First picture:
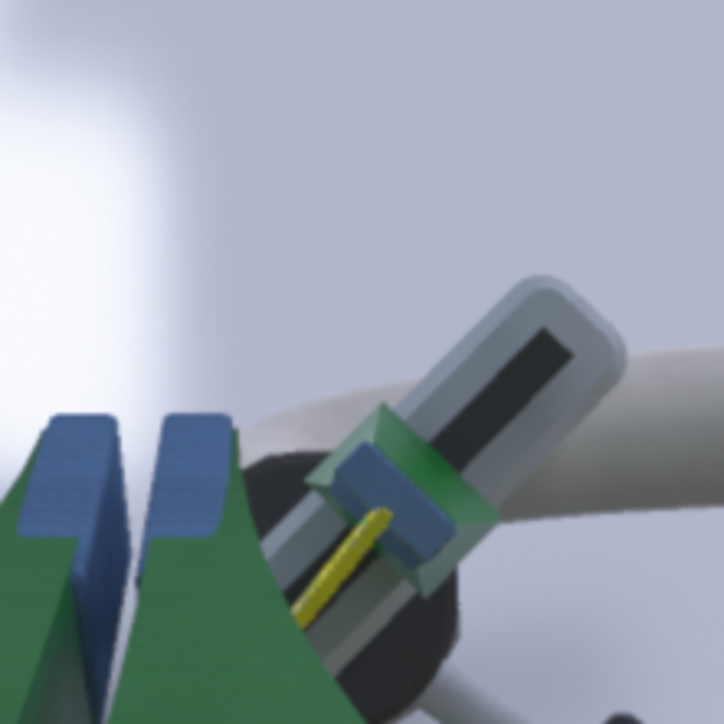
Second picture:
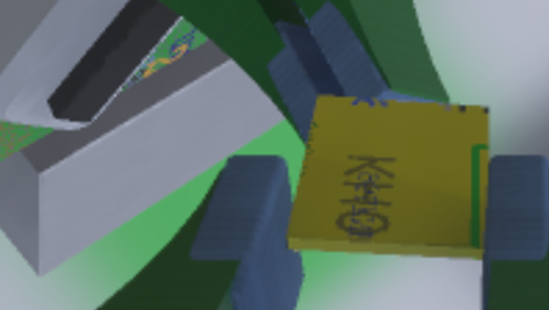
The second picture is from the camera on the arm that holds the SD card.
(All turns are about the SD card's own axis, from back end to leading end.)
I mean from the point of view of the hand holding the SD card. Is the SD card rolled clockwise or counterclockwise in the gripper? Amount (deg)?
5.7° clockwise
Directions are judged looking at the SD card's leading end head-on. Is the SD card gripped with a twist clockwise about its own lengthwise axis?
No
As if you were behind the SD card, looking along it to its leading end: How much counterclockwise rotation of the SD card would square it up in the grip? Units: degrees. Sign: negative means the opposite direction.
+5.7
